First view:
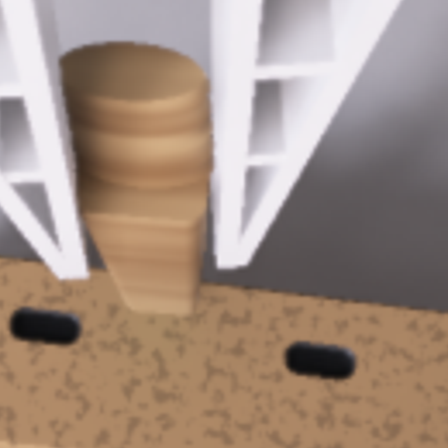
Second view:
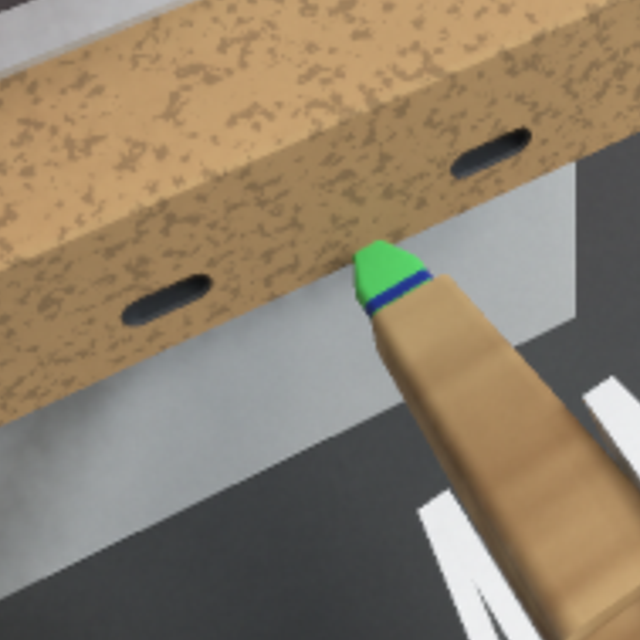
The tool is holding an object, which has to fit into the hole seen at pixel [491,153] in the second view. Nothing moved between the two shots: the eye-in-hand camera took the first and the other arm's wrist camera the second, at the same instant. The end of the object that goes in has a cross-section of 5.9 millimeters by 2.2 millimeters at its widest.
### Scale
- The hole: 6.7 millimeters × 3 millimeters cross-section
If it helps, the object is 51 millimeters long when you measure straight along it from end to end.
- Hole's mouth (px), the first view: (45, 326)
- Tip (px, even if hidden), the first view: (168, 305)
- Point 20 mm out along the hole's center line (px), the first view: (40, 252)
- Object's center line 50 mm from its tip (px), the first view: (130, 76)
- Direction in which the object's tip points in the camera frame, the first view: [0.05, 0.20, 0.98]
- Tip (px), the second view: (367, 249)
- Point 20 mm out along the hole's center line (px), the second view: (614, 349)
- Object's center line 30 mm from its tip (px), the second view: (581, 552)
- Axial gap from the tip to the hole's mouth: 1 mm
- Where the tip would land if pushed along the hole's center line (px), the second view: (360, 236)
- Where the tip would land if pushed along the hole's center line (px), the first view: (167, 310)
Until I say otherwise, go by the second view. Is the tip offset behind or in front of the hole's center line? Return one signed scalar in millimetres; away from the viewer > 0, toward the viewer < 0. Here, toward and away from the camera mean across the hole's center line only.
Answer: 1
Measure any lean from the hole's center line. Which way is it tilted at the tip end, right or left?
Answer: left
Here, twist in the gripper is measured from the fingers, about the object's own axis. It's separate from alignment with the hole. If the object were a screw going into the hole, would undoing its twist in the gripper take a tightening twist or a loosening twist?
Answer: It would take a loosening twist of 10 degrees.
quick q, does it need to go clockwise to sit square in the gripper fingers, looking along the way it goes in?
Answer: no
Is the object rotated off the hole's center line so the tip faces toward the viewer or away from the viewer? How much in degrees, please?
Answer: 0°
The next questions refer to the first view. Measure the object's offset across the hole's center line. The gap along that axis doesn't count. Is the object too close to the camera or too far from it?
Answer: Too far
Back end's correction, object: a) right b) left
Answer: a
